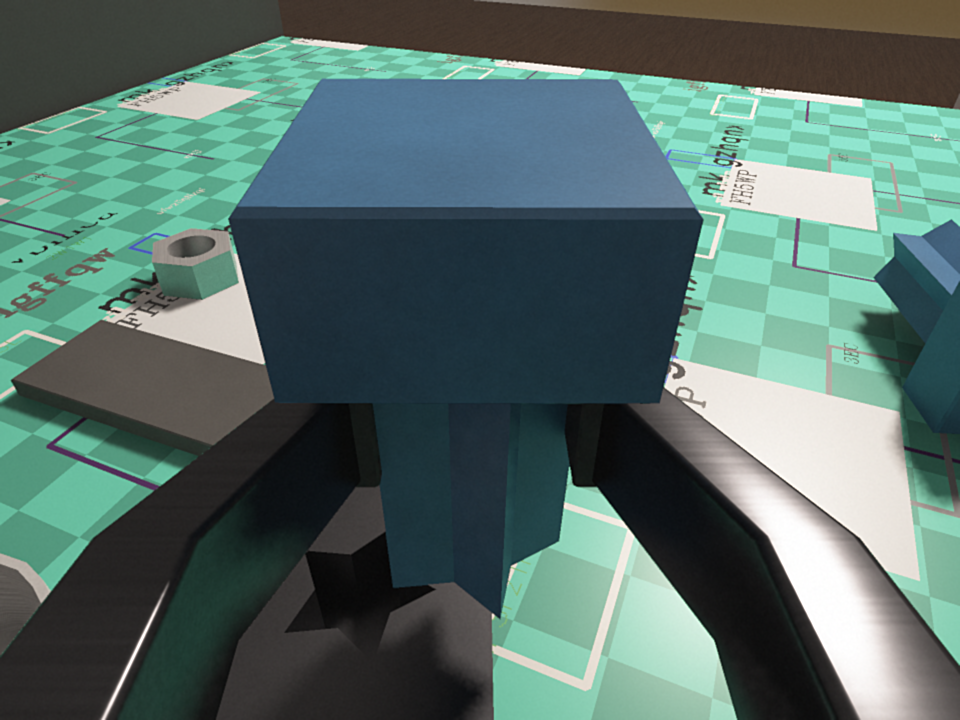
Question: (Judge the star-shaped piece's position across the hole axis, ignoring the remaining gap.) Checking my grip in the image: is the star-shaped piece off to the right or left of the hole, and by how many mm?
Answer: Right, 29.9 mm
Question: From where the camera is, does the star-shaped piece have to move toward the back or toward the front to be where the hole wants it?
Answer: back
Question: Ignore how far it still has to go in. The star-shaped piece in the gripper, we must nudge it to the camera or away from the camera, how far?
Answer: Away from the camera, 10.5 mm.
